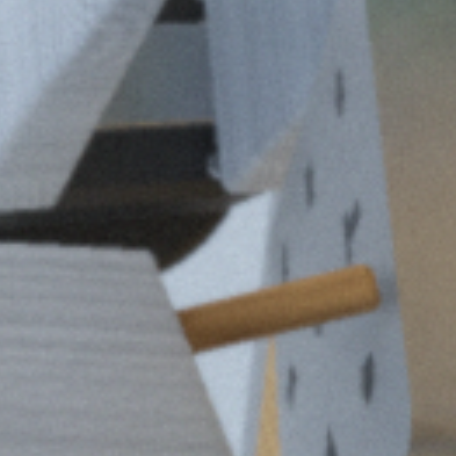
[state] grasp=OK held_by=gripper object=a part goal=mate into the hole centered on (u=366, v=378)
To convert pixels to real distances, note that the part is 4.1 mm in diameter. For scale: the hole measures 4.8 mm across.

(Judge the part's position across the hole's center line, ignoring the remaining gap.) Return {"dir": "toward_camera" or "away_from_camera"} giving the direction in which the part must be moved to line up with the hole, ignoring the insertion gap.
{"dir": "away_from_camera"}
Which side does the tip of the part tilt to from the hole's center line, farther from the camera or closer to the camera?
Closer
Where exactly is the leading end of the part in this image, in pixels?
[377, 285]
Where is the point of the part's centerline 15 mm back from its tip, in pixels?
[204, 327]
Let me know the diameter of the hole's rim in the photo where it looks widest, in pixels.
54 px
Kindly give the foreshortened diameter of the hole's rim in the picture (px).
13 px
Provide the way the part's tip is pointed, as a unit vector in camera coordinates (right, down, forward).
[0.96, -0.24, -0.17]
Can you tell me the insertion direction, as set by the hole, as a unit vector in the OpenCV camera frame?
[1.00, 0.05, 0.03]
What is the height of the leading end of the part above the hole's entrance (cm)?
0.07 cm
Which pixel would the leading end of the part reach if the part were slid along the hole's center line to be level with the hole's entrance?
[385, 285]
